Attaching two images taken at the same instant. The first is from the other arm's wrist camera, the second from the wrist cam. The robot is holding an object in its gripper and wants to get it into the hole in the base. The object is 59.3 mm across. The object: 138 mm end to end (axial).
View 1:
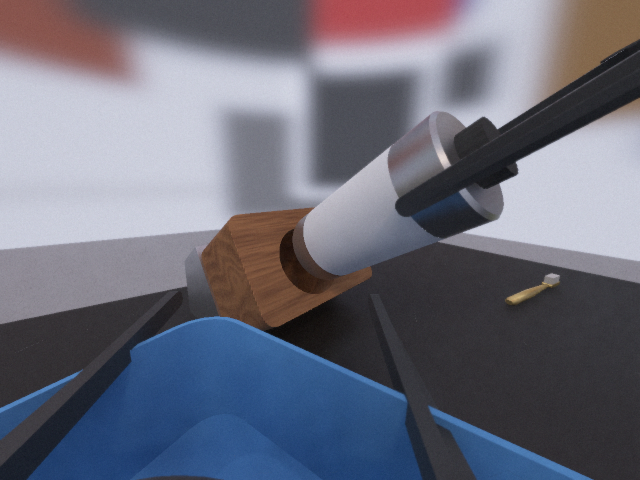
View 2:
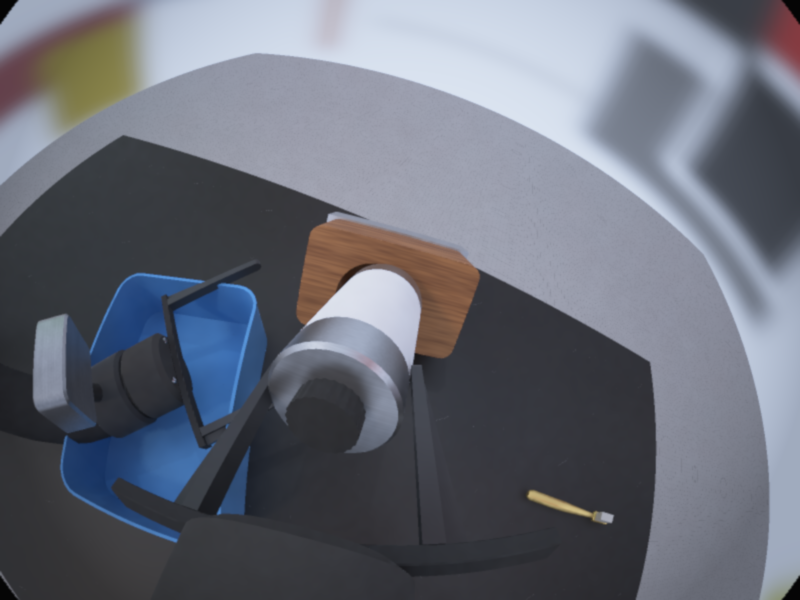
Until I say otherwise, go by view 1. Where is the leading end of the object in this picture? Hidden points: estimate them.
(321, 246)
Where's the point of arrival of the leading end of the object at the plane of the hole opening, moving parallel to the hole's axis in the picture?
(313, 251)
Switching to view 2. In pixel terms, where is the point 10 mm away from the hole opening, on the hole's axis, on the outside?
(370, 304)
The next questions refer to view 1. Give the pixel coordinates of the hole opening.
(309, 259)
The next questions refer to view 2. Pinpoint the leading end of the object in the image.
(383, 300)
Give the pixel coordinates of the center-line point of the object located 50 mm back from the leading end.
(369, 328)
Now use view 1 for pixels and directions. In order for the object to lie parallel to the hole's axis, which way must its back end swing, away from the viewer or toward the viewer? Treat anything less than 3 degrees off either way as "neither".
Away
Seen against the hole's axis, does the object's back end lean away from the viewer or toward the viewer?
Toward
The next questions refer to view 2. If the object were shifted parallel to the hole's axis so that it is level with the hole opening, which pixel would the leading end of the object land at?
(384, 295)
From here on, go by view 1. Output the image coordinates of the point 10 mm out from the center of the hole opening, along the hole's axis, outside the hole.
(316, 255)
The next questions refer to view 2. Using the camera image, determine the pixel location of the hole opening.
(372, 299)
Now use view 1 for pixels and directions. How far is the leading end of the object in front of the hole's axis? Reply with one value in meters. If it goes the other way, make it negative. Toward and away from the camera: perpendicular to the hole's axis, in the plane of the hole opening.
-0.009
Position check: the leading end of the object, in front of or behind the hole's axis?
Behind
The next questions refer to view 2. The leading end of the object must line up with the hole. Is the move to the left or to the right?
Left
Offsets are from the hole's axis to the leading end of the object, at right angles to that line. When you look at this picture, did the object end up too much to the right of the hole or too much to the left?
right
